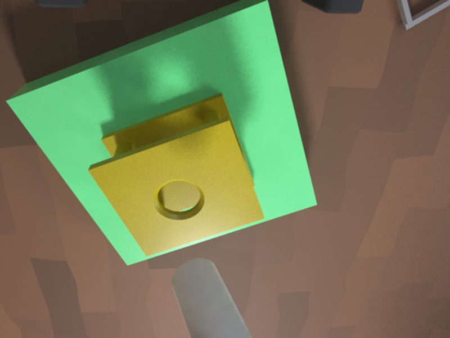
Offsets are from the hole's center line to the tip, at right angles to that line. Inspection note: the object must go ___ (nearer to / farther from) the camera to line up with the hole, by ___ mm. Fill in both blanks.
Nearer to, 8.2 mm
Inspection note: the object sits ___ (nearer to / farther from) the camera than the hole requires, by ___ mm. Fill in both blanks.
Farther from, 8.2 mm
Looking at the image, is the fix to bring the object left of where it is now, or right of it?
The fix is to bring it left.
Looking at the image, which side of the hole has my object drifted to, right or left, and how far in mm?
Right, 3.8 mm
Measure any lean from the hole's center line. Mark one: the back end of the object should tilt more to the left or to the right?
left
